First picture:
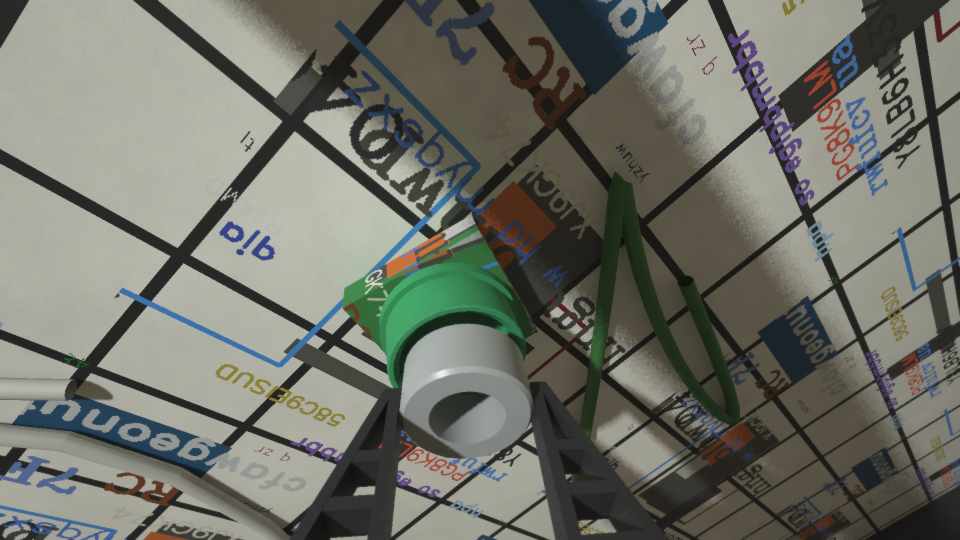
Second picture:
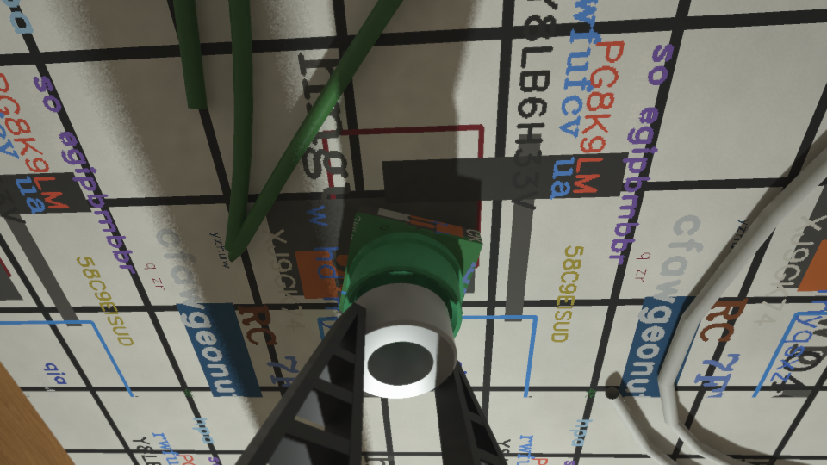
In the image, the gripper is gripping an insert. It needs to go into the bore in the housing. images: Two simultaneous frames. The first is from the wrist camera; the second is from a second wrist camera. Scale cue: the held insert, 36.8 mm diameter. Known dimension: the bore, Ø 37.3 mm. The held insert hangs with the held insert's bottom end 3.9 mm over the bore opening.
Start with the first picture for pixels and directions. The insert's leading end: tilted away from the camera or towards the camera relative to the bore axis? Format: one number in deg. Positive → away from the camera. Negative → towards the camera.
1.5
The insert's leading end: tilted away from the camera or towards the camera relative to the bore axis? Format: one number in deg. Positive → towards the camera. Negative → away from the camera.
-1.5
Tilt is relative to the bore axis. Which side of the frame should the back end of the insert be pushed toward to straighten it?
Right
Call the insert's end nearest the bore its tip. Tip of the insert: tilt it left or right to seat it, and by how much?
Left by 8.3°
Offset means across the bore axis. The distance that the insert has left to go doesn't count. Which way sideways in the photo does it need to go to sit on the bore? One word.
left
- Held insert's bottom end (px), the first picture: (464, 370)
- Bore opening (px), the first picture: (459, 363)
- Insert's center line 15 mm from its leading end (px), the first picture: (466, 409)
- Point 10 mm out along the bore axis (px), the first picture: (465, 387)
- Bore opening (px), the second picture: (402, 316)
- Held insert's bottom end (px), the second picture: (398, 323)
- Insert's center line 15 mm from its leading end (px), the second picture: (400, 356)
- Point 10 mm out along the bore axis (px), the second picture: (400, 335)
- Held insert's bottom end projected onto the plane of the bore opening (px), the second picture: (399, 316)
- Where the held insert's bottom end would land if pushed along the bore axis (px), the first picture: (462, 362)
